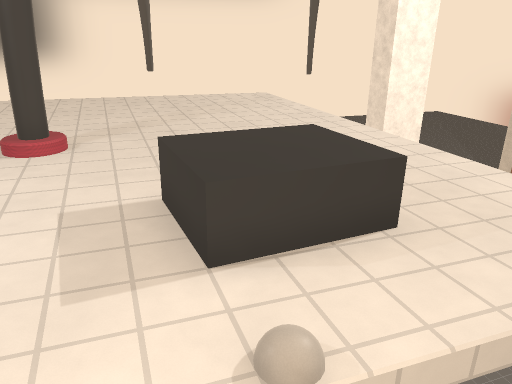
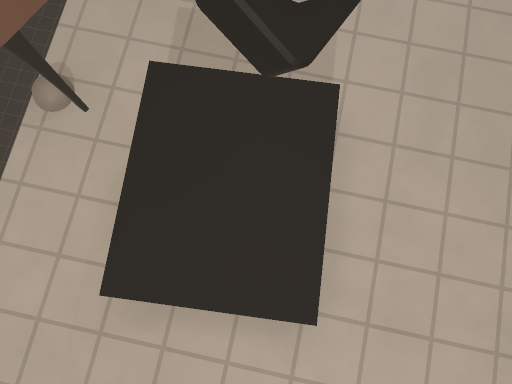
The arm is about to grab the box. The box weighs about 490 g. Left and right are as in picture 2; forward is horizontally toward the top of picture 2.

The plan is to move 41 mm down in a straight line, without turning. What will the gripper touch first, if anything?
Nothing
